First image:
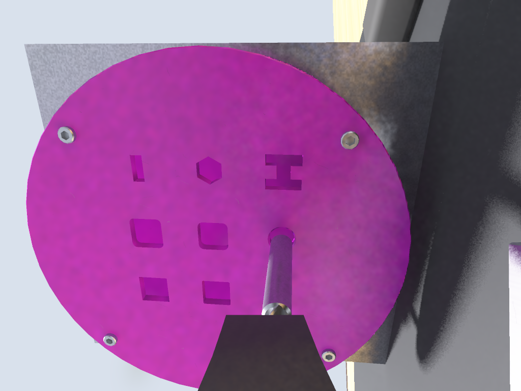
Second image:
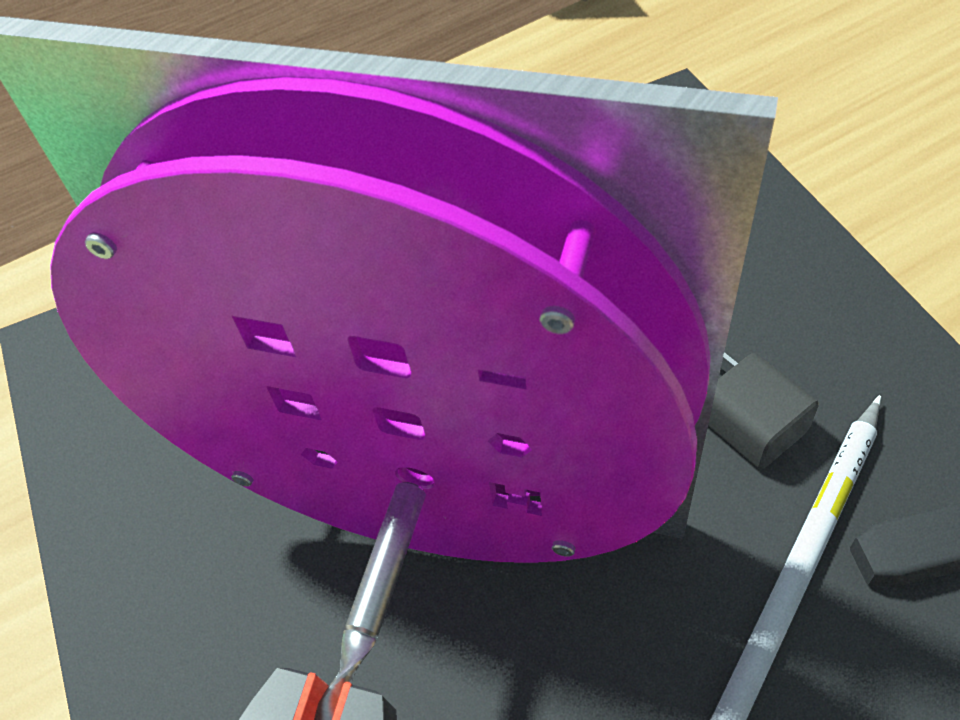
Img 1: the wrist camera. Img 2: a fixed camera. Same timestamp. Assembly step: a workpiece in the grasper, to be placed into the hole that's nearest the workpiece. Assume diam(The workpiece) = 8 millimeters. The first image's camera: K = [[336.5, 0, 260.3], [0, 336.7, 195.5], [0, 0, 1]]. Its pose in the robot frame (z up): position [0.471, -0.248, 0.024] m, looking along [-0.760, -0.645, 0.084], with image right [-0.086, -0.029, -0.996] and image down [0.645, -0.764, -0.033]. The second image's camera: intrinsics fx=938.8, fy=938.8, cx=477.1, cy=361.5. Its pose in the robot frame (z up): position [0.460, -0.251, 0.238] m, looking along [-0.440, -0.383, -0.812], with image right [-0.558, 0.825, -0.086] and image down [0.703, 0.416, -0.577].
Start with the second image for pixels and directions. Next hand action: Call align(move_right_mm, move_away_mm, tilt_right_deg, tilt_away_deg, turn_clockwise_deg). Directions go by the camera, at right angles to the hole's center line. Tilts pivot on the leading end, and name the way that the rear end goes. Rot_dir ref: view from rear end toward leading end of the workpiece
align(-0.1, 0.1, 0, 0, 0)

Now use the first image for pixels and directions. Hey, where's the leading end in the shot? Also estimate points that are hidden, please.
(281, 243)

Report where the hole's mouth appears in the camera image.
(281, 239)

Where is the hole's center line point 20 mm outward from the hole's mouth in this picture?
(279, 269)

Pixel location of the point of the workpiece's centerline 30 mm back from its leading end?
(278, 294)

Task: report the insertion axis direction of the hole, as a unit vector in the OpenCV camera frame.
[0.09, -0.37, 0.93]

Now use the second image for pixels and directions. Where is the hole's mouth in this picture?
(415, 478)

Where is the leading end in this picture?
(411, 488)

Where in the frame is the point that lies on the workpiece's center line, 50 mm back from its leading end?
(344, 680)

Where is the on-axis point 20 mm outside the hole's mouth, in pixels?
(390, 549)

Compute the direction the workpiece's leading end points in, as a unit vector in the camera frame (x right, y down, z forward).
[0.27, -0.80, 0.54]

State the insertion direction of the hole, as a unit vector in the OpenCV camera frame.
[0.27, -0.80, 0.54]

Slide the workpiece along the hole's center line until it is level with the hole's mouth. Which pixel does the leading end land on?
(415, 478)

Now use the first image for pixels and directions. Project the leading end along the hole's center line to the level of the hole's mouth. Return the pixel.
(281, 239)
